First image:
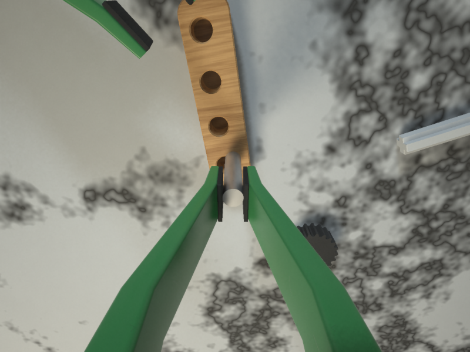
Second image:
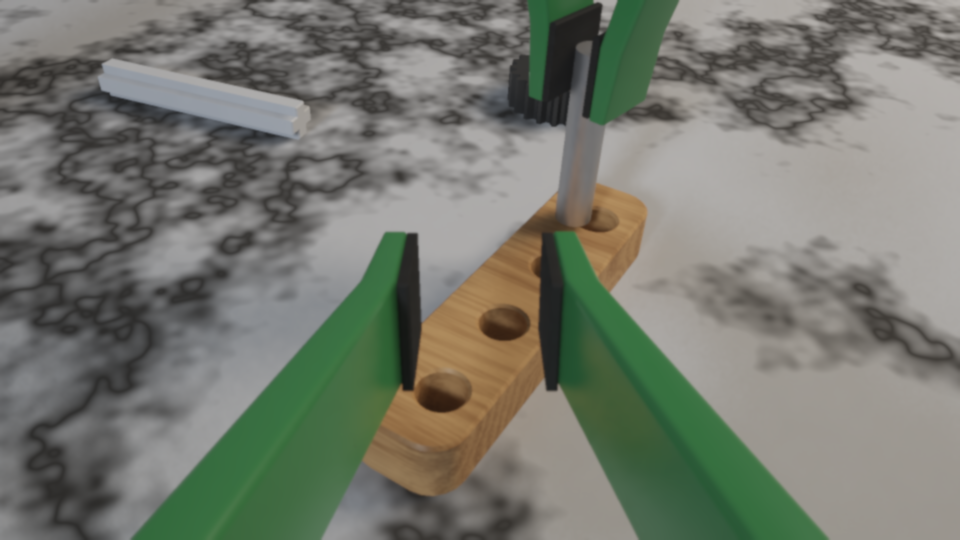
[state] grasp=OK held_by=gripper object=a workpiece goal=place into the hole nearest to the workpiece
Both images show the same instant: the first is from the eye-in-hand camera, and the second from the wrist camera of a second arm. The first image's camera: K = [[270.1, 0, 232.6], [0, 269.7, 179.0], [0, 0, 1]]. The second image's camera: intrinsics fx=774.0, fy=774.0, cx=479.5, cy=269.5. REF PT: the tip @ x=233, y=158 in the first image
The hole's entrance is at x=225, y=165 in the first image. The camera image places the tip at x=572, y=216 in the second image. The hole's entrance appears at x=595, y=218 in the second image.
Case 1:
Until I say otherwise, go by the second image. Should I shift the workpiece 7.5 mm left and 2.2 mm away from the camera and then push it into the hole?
No. That move goes the wrong way. Move the workpiece 7.5 mm right and 2.2 mm away from the camera. Then slide it straight in.
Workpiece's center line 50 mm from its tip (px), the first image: x=233, y=192
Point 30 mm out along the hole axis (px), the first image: x=224, y=183
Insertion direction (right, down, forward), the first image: [0.00, -0.45, 0.89]
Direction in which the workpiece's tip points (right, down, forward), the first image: [0.00, -0.45, 0.89]
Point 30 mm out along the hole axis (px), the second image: x=609, y=136
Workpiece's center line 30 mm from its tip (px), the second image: x=584, y=133
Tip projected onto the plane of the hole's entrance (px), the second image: x=572, y=219
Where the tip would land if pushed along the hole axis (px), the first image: x=233, y=158
